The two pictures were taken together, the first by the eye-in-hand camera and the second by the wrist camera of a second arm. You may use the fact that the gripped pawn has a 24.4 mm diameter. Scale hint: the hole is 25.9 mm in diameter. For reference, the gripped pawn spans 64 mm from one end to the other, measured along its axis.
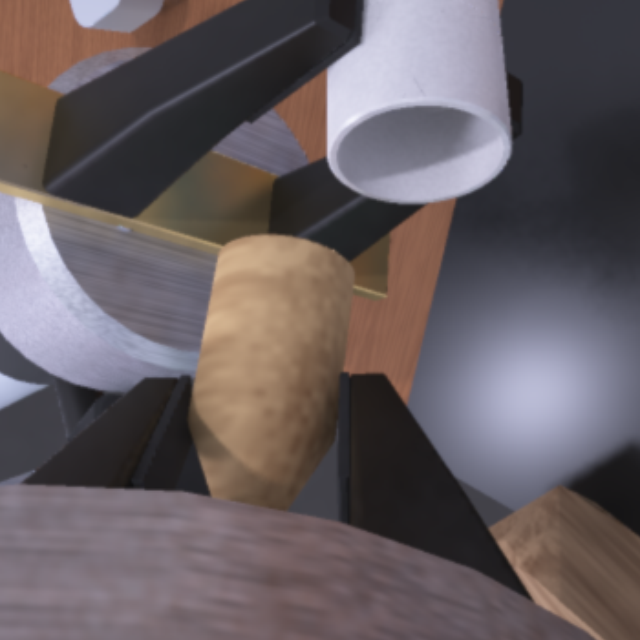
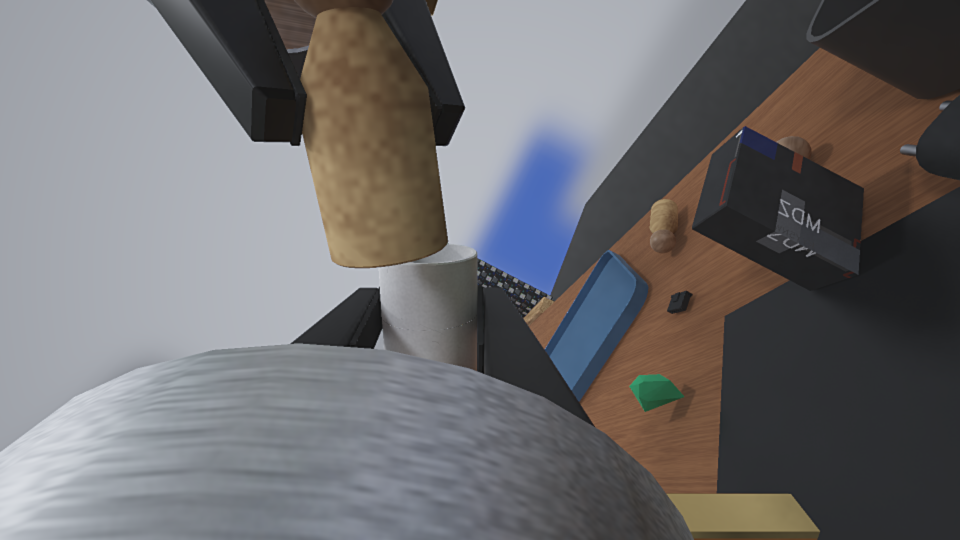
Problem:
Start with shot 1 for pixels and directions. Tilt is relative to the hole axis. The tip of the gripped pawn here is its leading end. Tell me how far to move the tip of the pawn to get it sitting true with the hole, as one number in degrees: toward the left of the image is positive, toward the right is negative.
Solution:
7.1°
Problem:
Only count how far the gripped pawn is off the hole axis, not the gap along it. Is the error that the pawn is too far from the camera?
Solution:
Yes
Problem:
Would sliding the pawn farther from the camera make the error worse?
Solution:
Yes
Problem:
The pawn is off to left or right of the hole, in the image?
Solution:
Left
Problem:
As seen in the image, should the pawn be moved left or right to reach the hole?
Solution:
Right
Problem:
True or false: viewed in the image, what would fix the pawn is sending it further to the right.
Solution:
True
